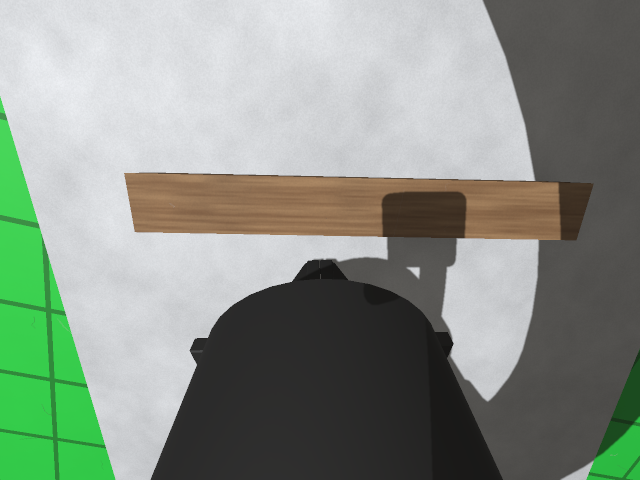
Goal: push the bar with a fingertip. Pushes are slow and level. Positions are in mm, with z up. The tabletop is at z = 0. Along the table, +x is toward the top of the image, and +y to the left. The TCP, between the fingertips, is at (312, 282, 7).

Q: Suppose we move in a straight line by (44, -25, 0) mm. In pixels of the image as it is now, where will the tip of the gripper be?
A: (367, 186)

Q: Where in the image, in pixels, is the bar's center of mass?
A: (356, 205)

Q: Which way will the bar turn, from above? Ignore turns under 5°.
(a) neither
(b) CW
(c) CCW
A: a

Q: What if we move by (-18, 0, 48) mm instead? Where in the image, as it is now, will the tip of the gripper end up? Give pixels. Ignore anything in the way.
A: (320, 352)

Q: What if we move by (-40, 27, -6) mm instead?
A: (277, 323)

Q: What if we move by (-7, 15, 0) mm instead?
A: (294, 278)
